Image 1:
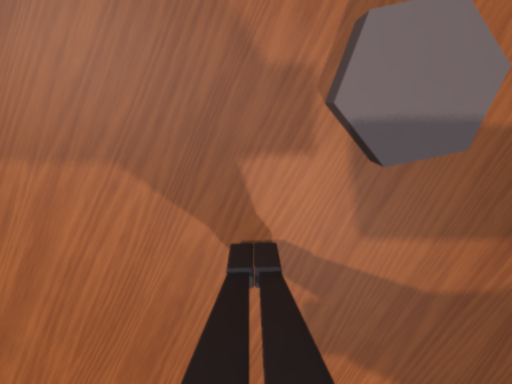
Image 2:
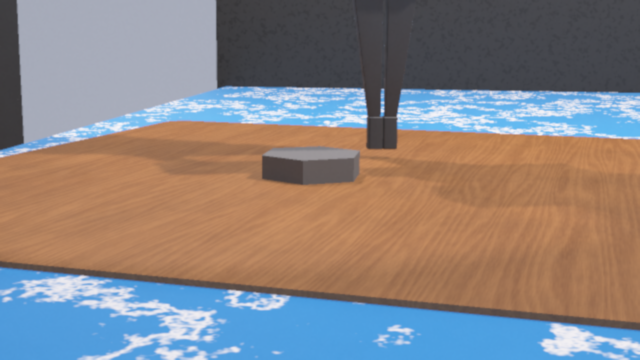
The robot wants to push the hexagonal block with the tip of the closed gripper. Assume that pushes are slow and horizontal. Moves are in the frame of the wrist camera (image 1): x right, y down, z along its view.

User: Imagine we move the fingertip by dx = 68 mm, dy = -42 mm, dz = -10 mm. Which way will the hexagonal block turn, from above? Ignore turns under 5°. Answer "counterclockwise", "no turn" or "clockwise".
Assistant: counterclockwise
